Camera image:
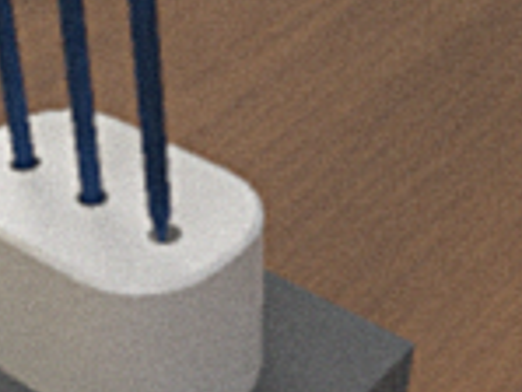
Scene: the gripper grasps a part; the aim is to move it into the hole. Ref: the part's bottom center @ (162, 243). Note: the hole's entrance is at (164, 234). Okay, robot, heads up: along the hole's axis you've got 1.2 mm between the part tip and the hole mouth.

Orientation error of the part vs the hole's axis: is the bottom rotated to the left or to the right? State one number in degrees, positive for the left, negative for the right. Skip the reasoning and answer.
-1
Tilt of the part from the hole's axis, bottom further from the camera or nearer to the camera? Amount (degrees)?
Further, 2°
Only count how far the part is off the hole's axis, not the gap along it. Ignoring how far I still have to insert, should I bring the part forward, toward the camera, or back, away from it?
I should bring it back.
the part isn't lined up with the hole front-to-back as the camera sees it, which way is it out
forward, toward the camera
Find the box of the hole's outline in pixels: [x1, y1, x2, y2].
[146, 223, 182, 245]
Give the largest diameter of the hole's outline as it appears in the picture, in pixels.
36 px
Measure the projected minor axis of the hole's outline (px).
22 px
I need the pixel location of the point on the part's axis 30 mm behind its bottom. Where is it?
(143, 16)
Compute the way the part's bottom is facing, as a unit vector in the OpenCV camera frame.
[0.02, 0.67, 0.74]
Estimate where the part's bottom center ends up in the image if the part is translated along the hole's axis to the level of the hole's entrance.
(162, 250)
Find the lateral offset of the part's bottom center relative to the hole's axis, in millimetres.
3.3 mm
